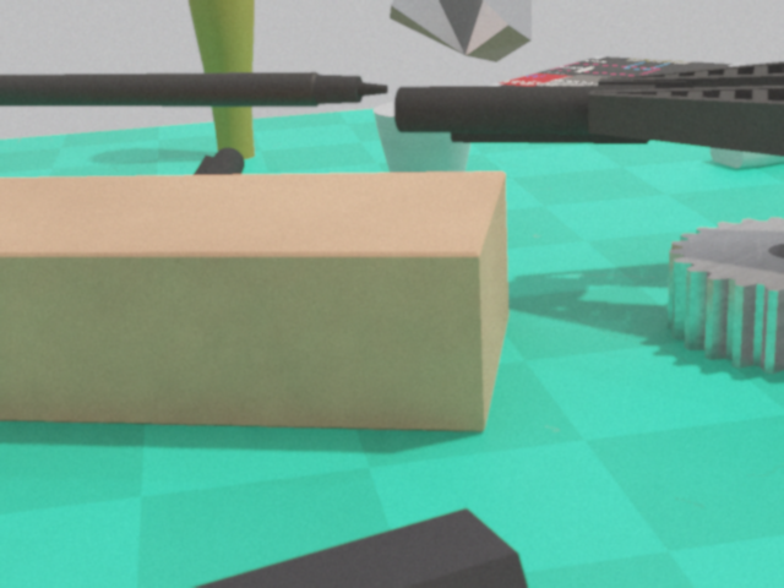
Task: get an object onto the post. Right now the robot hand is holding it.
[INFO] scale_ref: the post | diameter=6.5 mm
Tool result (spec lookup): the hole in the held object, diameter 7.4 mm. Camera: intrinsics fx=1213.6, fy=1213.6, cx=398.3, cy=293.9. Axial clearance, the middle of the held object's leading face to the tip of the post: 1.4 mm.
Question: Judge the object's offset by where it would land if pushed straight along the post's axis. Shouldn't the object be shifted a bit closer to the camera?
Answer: Yes
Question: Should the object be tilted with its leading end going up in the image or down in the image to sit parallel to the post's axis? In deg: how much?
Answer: 0.0°
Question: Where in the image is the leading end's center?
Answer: [399, 109]
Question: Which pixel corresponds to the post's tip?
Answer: [387, 89]
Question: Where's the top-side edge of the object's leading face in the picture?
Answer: [399, 86]
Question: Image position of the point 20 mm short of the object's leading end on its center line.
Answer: [489, 109]
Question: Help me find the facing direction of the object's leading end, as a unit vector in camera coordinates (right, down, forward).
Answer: [-0.96, -0.04, 0.28]
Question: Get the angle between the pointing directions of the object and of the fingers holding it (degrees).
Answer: 0.0
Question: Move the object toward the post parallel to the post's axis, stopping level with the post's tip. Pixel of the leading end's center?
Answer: [393, 109]
